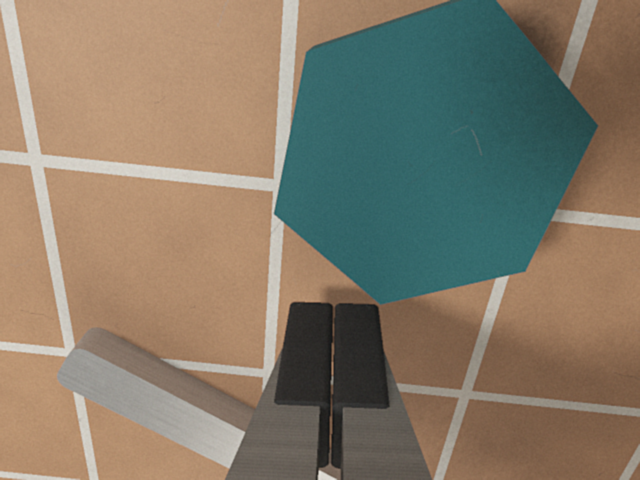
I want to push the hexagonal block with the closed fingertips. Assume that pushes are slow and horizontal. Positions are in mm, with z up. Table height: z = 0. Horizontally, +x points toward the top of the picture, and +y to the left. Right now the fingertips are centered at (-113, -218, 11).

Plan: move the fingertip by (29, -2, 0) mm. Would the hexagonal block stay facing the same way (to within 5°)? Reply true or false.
false
